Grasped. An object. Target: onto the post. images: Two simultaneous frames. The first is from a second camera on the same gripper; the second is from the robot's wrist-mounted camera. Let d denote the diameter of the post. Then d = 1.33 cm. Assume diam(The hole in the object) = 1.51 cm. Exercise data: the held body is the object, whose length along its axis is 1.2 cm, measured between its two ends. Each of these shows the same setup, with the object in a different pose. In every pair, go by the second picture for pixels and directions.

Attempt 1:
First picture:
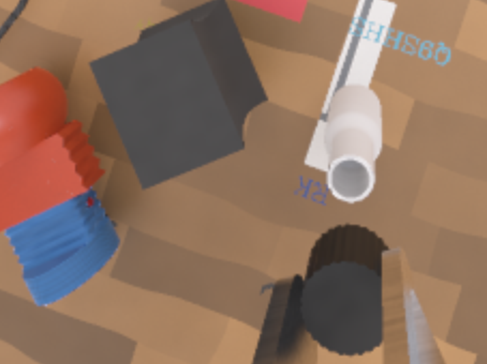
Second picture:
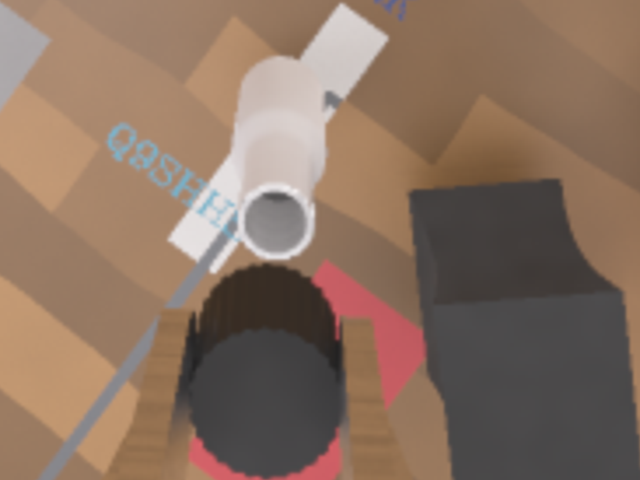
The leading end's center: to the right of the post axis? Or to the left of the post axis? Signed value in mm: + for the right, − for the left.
-0.5
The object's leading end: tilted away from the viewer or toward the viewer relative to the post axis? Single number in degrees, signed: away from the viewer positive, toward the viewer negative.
-1
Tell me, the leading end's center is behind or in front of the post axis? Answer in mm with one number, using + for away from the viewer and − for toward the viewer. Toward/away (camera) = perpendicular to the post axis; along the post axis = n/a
-3.3
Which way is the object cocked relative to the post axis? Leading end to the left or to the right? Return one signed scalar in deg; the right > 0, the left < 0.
-1

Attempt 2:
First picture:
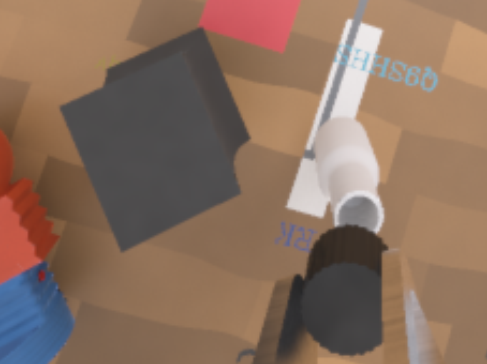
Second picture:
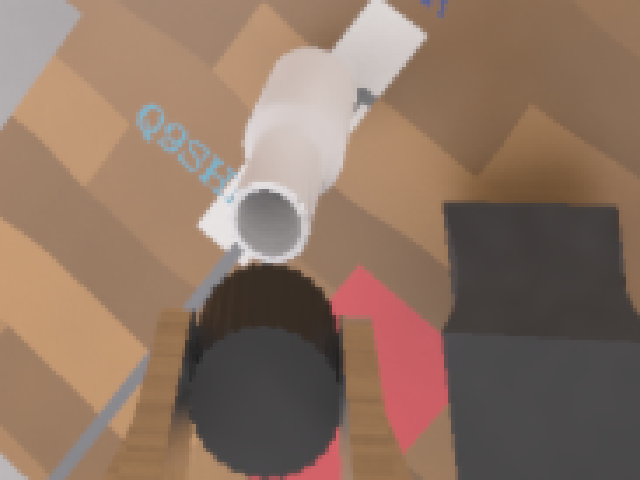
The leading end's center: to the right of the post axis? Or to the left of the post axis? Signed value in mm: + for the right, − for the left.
4.6
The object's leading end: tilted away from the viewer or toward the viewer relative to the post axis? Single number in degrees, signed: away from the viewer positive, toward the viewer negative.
4
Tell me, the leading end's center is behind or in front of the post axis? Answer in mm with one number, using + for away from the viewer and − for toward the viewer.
0.6
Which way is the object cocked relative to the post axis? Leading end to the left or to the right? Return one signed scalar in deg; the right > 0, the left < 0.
-9

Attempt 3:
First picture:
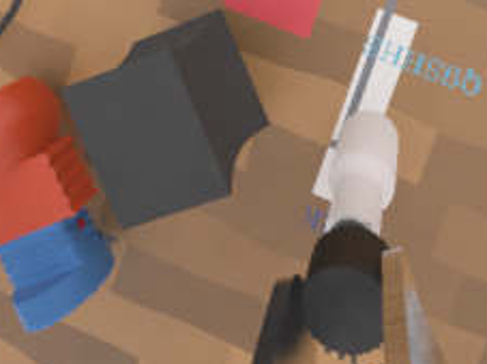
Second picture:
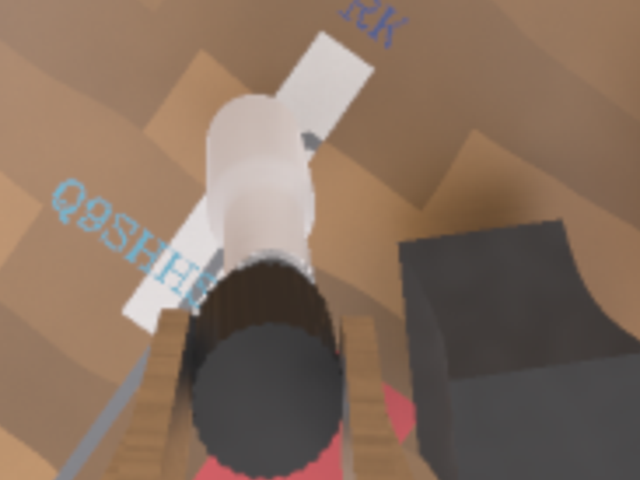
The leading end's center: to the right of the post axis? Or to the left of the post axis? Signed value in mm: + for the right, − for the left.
-1.7
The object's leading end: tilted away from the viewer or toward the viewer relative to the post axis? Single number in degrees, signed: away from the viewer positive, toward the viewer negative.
0
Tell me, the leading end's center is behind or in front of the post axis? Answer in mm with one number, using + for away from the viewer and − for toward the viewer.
-0.3
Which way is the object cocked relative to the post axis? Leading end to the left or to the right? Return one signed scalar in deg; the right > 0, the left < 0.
0

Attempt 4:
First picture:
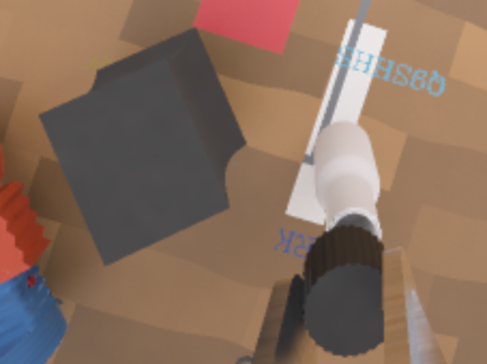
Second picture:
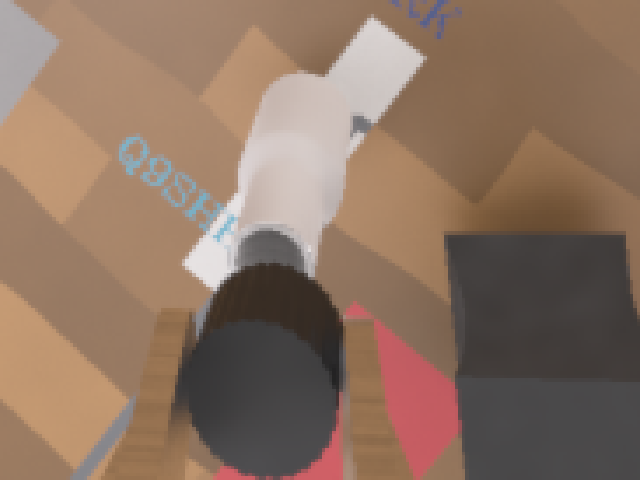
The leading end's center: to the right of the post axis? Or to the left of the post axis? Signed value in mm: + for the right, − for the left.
2.7
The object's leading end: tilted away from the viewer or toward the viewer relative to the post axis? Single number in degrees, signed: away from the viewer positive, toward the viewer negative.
3
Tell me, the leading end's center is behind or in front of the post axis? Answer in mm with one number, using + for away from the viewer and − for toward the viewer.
0.8
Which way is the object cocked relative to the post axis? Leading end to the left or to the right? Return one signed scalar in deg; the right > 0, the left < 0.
1

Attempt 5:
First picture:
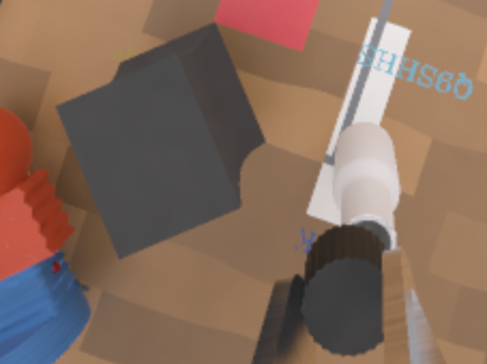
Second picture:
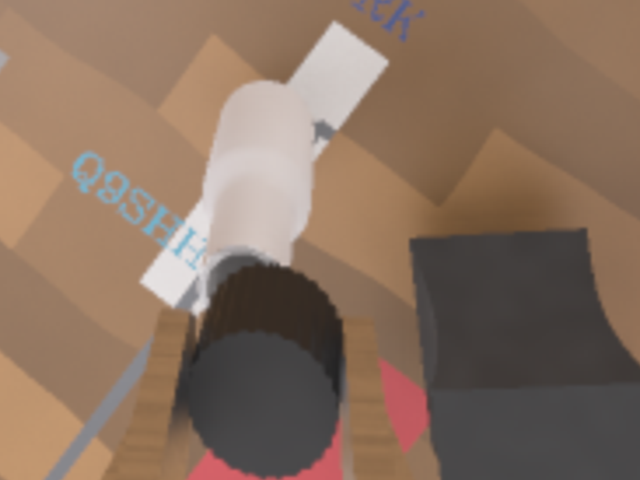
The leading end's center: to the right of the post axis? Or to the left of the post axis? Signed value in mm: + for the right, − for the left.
4.8
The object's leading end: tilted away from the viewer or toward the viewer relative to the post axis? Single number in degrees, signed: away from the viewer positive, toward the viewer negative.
-2
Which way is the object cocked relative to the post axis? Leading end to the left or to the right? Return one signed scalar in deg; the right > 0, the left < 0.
3
